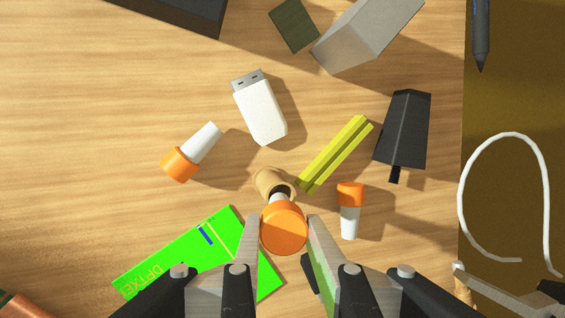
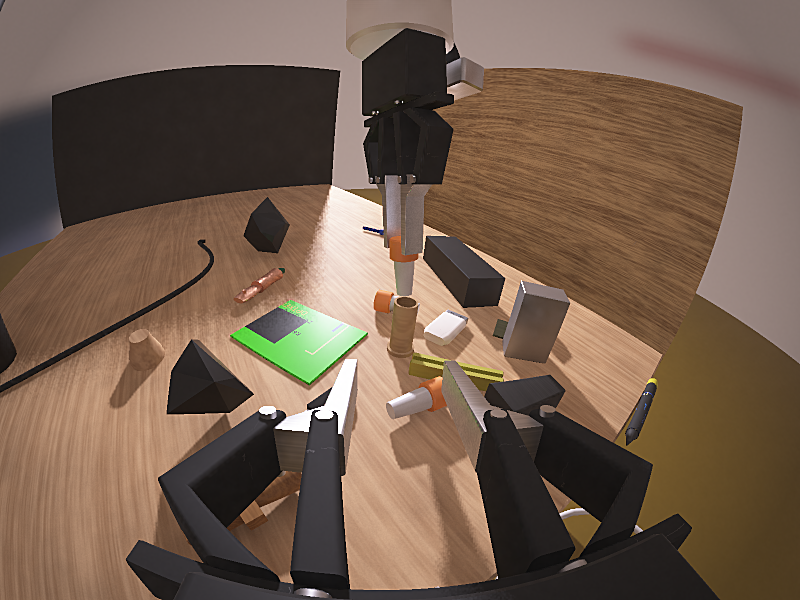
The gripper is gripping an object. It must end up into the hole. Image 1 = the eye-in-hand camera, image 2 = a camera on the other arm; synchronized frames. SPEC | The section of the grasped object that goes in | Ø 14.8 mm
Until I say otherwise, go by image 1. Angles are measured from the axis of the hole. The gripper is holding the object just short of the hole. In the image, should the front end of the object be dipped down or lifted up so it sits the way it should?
down
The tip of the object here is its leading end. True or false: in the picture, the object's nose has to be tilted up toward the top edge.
False
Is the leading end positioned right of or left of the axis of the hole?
Left
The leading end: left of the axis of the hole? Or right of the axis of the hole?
Left
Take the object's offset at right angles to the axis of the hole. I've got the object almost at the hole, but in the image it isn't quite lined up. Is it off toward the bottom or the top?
bottom
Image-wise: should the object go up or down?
Up
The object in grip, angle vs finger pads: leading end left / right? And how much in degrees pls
0°
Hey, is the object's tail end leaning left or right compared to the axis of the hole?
Left
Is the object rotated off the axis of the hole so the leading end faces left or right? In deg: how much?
10° right
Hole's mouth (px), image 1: [281, 197]
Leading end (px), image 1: [279, 202]
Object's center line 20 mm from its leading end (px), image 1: [281, 215]
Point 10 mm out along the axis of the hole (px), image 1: [285, 202]
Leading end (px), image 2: [404, 293]
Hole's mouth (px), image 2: [406, 302]
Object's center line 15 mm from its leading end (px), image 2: [404, 274]
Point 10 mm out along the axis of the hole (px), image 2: [407, 290]
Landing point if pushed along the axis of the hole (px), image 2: [403, 300]
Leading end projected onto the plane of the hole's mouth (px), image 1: [277, 199]
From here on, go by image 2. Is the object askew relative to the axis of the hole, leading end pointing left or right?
Right
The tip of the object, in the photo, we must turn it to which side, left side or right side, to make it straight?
left
